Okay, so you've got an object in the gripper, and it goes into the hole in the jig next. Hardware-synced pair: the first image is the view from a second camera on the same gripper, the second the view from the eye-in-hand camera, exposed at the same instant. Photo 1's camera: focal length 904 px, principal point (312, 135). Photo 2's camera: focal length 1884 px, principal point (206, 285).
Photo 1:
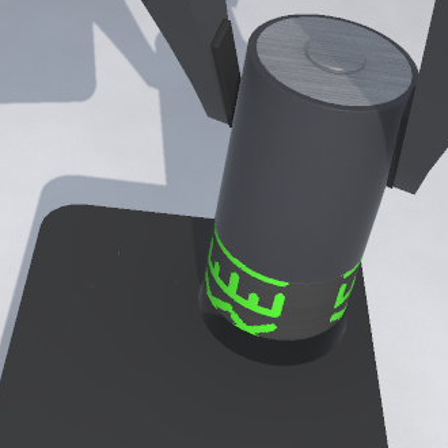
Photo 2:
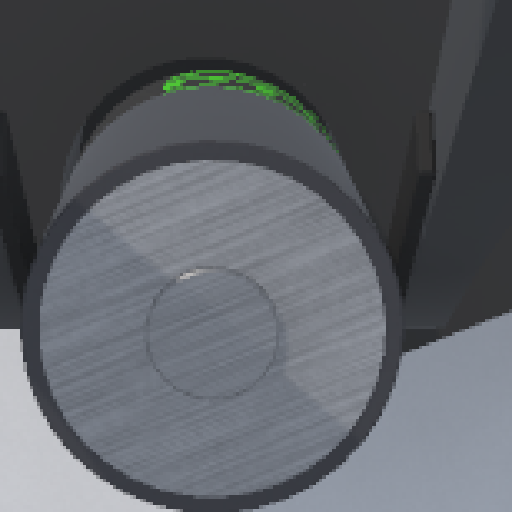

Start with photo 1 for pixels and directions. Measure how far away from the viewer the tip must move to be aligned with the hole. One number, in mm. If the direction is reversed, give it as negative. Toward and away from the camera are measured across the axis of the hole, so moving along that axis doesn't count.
-0.1
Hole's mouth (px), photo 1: (273, 304)
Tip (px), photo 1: (276, 284)
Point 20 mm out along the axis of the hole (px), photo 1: (290, 242)
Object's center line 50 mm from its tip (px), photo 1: (322, 105)
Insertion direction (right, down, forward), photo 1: [-0.21, 0.79, 0.58]
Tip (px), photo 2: (210, 211)
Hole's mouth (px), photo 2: (204, 201)
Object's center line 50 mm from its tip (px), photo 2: (211, 303)
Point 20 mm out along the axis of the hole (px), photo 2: (204, 231)
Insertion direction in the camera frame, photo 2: [0.00, -0.21, 0.98]
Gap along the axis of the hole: 6.5 mm
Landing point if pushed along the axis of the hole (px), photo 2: (210, 201)
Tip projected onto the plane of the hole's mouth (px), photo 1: (271, 303)
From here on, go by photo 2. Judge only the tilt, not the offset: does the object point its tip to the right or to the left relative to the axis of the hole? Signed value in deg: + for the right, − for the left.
0
